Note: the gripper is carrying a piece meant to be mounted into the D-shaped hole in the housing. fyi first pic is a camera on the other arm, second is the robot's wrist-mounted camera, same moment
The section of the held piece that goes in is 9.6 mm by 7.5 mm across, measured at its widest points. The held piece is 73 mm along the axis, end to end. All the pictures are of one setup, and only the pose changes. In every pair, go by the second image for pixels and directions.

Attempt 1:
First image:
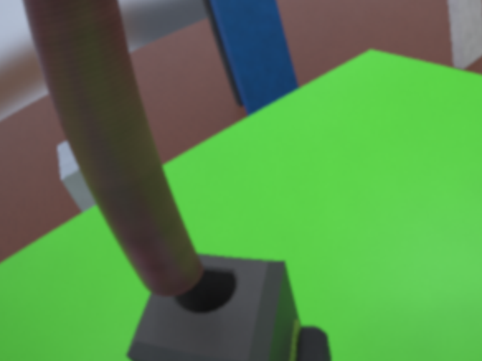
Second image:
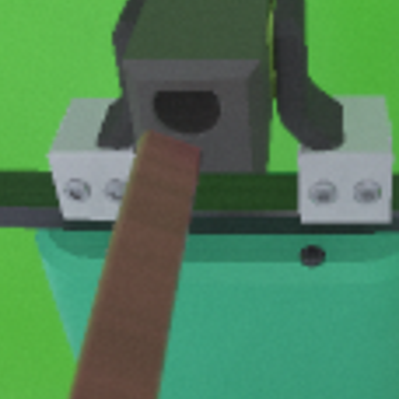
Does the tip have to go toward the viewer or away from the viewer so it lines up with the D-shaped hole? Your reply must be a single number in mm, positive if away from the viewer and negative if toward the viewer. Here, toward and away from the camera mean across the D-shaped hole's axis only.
-3.1
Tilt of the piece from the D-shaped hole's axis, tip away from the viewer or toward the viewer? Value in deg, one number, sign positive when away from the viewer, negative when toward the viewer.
0
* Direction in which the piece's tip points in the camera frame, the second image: [0.00, -0.51, 0.86]

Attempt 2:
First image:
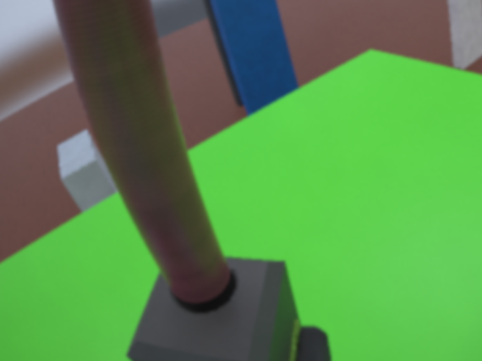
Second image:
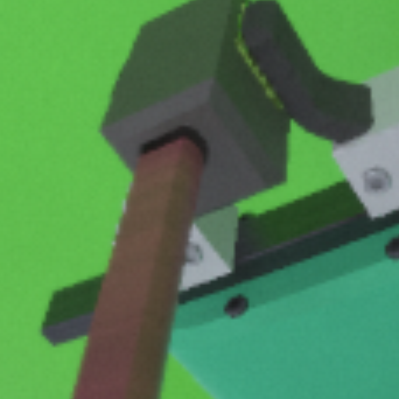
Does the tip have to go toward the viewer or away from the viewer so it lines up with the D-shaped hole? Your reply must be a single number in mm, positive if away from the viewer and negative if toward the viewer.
-0.1
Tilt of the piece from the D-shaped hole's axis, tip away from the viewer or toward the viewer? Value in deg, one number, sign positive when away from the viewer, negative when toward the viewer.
-1
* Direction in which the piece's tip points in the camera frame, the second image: [0.00, -0.48, 0.88]
